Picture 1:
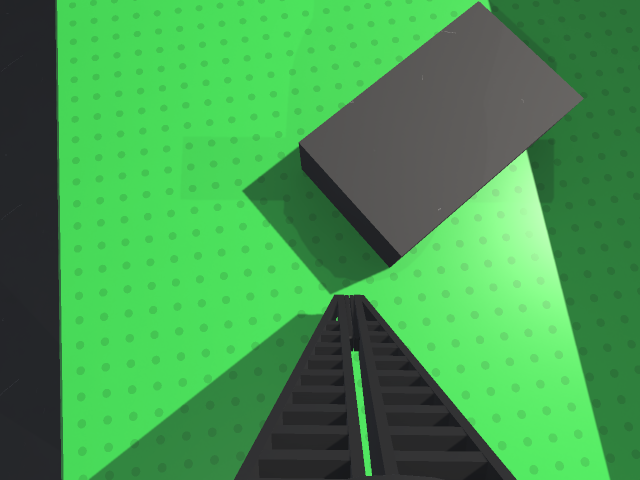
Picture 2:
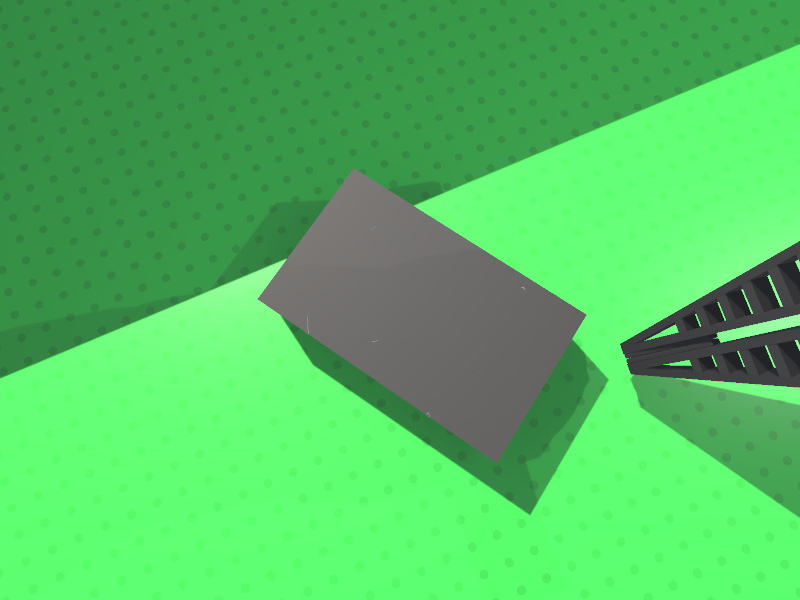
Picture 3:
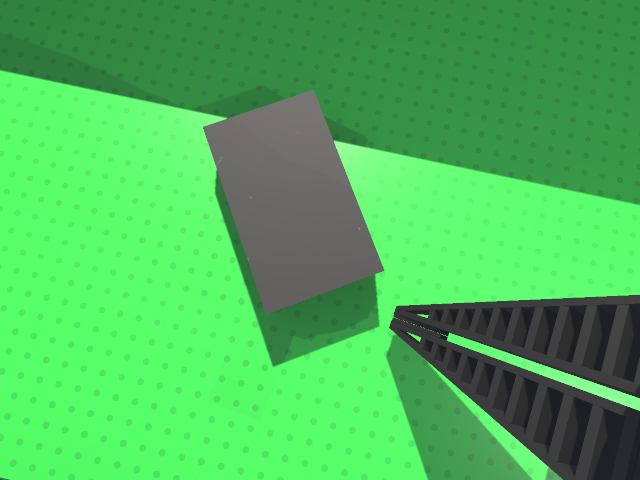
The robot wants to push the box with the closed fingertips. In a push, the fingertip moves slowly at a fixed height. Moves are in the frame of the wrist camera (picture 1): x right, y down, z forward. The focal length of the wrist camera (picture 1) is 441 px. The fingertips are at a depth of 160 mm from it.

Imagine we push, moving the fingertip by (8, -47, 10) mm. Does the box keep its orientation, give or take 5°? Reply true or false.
false
